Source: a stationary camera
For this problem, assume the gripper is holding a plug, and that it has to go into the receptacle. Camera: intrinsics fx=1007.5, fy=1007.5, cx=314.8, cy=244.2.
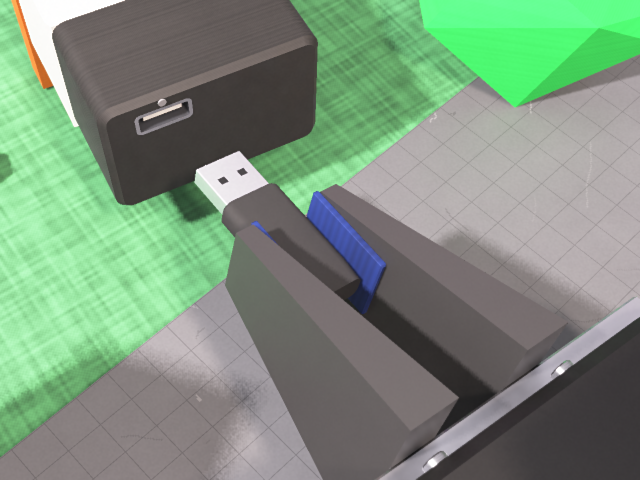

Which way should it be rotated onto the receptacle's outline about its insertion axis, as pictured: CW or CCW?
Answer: CCW

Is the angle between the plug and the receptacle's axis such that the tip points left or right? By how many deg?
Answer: 10 deg left

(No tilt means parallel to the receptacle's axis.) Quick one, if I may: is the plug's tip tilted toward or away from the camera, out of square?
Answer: Toward

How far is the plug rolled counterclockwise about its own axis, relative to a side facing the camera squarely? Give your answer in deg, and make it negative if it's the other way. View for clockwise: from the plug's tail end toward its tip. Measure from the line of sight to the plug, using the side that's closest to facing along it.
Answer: -32

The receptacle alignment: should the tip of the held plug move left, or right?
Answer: Left

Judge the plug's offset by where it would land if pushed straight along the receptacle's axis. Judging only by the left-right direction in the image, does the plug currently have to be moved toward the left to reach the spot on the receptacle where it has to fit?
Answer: Yes
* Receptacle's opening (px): (164, 116)
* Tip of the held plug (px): (216, 166)
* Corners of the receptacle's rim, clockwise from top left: (138, 119), (187, 100), (189, 114), (140, 132)
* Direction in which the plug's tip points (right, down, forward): [-0.62, -0.68, 0.39]
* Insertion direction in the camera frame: [-0.46, -0.75, 0.46]
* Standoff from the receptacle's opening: 18.9 mm
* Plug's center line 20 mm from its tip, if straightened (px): (255, 232)
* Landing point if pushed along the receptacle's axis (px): (182, 108)
